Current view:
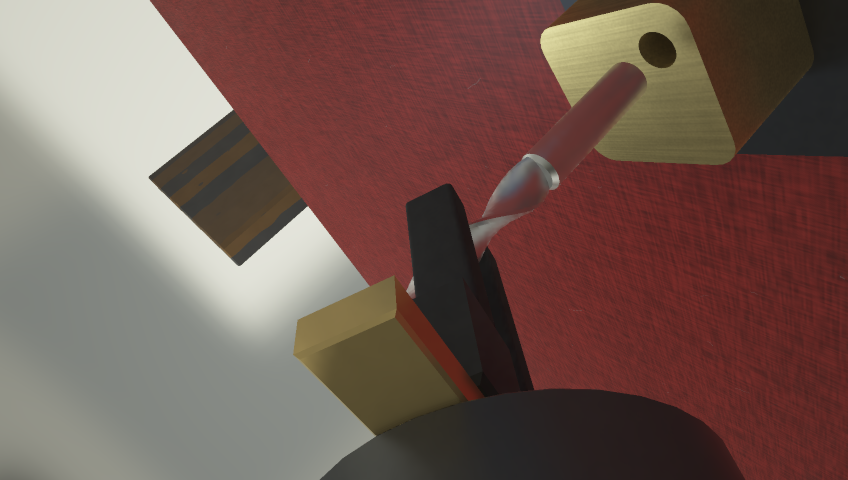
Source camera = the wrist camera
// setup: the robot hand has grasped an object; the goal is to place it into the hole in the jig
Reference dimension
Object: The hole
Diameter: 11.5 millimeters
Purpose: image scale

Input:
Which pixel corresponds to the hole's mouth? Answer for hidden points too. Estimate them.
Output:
[657, 50]
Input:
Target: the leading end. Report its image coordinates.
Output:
[629, 78]
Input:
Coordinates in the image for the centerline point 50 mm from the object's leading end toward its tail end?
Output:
[517, 196]
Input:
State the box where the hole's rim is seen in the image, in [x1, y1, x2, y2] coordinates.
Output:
[638, 31, 676, 68]
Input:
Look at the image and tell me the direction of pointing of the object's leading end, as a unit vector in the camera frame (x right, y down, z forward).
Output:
[0.66, -0.66, 0.35]
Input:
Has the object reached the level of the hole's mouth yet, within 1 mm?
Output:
no
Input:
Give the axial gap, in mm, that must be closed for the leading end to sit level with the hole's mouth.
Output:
12.6 mm
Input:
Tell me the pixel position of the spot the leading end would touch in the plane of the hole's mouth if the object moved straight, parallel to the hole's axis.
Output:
[657, 50]
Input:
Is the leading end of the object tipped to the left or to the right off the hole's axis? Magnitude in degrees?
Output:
left, 1°
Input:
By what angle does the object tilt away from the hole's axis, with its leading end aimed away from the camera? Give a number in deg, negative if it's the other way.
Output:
5
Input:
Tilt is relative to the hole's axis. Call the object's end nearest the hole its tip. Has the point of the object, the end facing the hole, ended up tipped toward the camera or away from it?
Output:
Away from it
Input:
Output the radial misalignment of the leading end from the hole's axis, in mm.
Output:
0.1 mm
